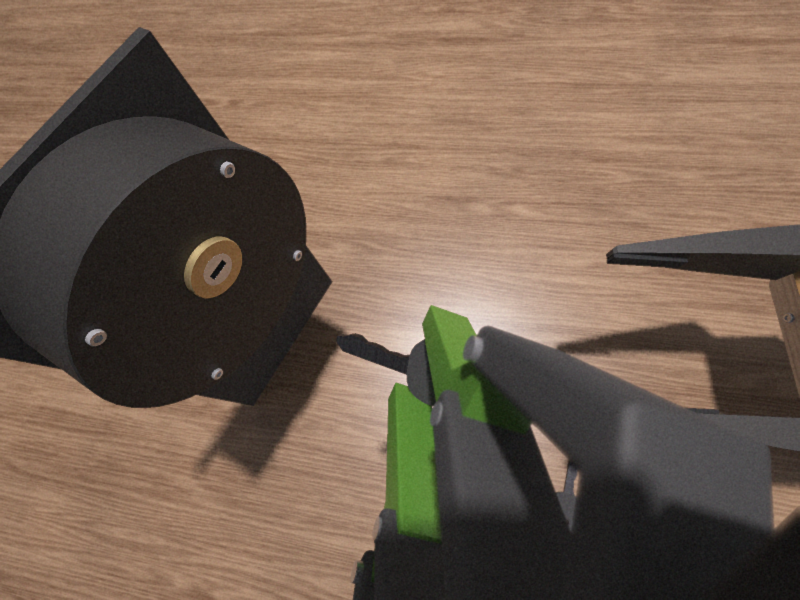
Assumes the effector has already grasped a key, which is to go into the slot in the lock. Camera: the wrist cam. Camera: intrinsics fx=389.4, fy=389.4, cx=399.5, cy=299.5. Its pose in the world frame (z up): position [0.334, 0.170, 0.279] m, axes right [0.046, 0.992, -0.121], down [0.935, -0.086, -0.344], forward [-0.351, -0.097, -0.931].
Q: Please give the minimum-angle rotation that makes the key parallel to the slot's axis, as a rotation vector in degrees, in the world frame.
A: [-9, 6, -7]

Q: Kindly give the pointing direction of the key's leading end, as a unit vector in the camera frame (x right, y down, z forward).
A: [-0.88, -0.25, 0.41]

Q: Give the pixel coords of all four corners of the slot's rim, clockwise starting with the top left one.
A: x=222, y=259, x=226, y=263, x=214, y=279, x=209, y=276

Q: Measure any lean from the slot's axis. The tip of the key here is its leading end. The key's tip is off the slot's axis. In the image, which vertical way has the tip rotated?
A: Down

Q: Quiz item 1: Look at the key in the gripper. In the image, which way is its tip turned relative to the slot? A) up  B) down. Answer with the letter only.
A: B

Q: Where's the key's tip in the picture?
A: x=338, y=338

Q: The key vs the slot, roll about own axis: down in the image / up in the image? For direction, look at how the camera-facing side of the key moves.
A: down

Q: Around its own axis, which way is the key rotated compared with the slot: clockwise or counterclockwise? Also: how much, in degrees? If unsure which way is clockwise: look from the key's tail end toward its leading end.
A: 35° counterclockwise

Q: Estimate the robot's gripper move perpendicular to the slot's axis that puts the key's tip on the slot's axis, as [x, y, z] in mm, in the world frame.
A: [-0.8, 0.5, 0.6]

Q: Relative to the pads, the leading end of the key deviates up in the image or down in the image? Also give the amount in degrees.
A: 14° down

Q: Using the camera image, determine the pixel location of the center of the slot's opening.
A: x=218, y=269

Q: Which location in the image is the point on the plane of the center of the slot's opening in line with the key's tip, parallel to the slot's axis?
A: x=217, y=272

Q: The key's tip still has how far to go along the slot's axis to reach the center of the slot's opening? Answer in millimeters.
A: 57.5 mm

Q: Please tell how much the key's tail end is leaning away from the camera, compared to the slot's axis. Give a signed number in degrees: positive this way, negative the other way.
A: -10

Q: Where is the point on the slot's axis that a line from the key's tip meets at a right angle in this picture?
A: x=339, y=335

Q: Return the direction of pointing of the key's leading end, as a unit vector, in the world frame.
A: [-0.42, -0.89, -0.19]

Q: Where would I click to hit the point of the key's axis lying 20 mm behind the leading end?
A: x=388, y=355
